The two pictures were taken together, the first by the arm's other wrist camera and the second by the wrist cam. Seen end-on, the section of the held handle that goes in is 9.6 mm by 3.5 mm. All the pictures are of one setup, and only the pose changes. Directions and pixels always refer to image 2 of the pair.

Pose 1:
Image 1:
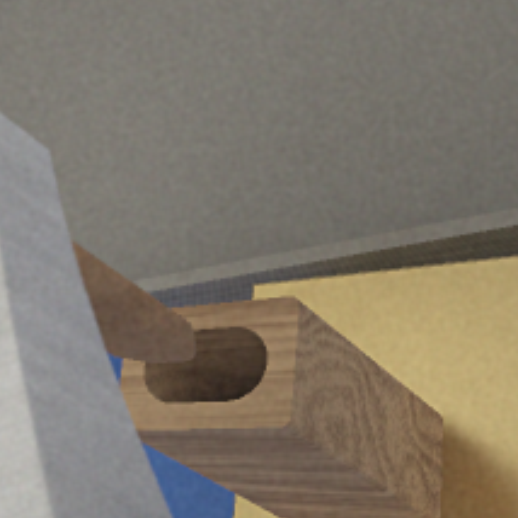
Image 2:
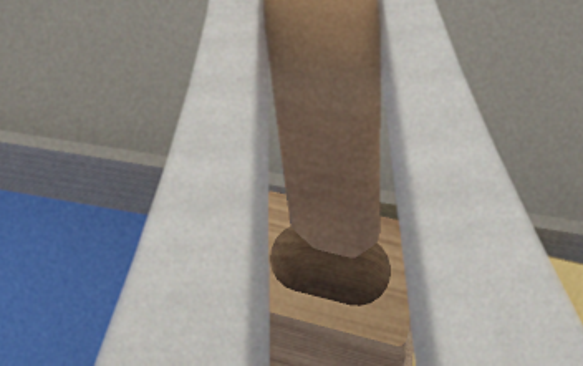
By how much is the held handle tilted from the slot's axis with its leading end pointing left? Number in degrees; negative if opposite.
0
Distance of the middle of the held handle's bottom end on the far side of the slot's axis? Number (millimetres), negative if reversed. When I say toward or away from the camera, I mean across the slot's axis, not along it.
-2.0
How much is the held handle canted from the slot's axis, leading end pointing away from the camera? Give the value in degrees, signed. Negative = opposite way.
0
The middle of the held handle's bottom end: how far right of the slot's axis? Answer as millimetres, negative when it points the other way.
0.8

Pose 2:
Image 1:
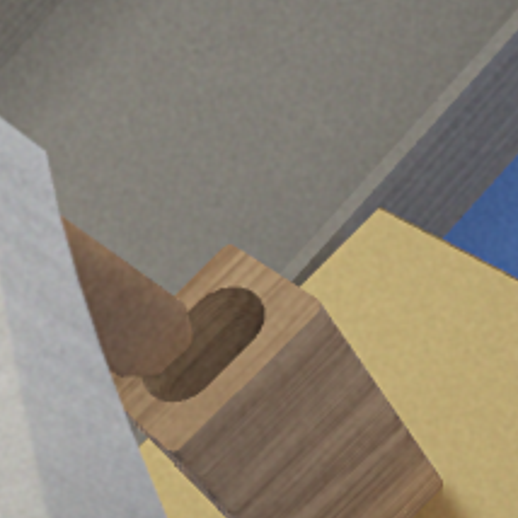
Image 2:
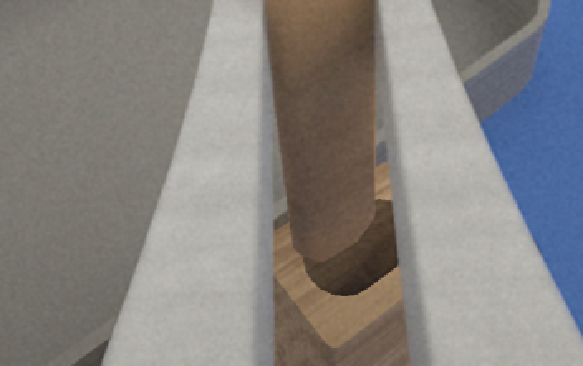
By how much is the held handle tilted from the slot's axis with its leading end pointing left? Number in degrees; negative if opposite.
-5
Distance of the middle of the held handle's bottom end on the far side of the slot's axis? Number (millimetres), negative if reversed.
-1.0
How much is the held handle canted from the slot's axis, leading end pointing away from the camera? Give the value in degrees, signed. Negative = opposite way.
10
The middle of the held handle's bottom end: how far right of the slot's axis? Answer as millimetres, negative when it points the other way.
-3.0

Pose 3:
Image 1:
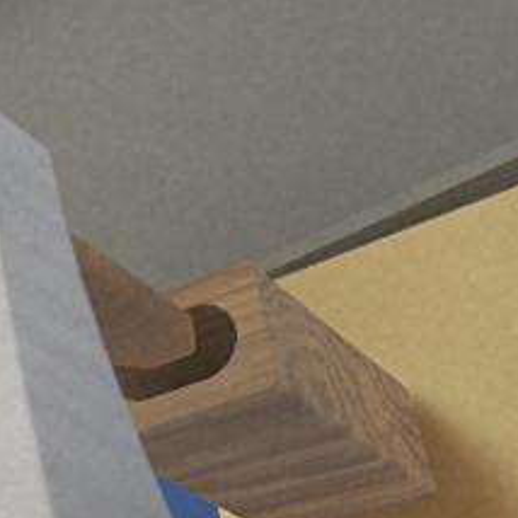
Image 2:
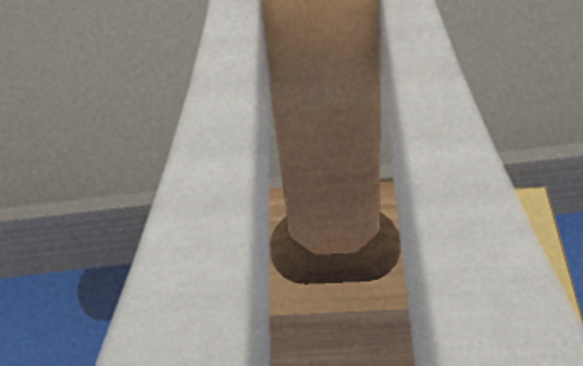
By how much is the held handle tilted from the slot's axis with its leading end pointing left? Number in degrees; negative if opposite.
0
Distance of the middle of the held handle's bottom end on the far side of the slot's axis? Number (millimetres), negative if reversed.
0.0
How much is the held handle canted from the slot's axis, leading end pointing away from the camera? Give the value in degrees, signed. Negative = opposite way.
0
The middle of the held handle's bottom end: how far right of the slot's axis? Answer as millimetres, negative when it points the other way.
0.0

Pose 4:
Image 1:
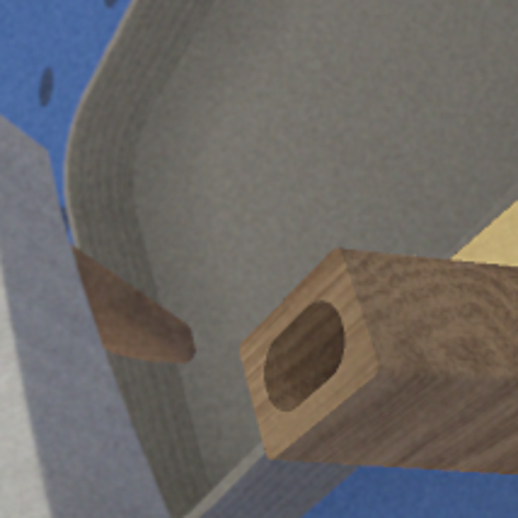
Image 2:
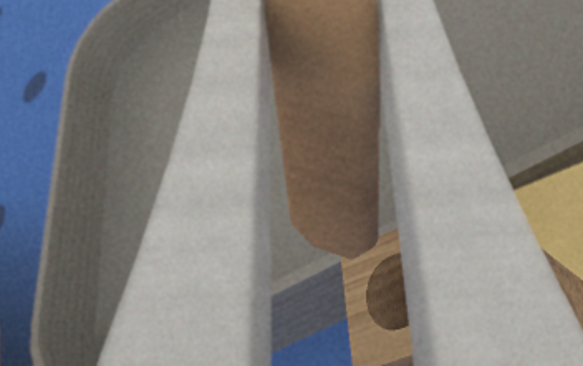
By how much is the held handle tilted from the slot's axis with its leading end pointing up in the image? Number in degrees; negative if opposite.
-22
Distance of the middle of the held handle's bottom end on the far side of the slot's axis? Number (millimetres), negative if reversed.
2.2
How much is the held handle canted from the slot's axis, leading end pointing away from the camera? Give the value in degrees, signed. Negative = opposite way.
26
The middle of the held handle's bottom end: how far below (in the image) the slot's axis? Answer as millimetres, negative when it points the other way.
1.0

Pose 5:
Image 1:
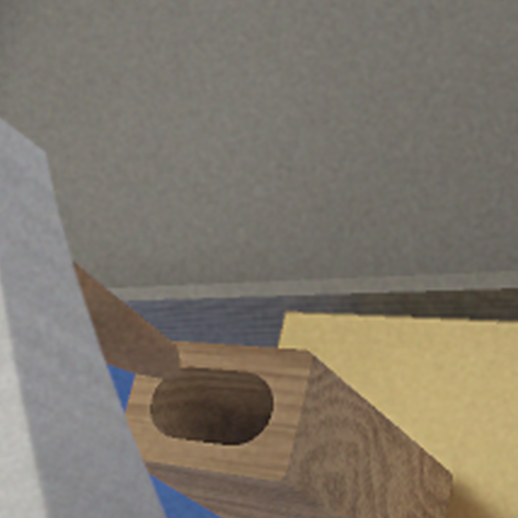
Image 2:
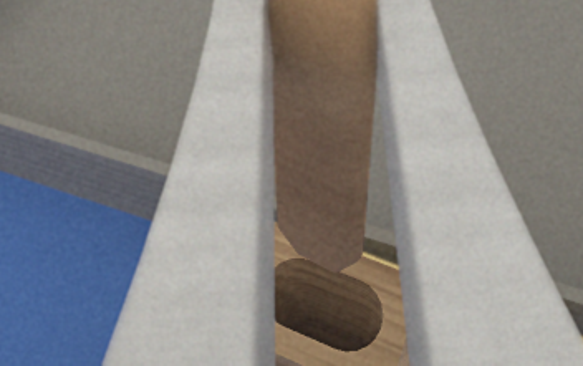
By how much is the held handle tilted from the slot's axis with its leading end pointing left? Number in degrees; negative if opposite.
2
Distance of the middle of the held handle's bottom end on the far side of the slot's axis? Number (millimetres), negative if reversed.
-0.1
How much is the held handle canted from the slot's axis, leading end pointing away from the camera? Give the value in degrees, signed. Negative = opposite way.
0
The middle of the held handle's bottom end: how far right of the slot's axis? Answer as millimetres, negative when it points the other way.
0.0
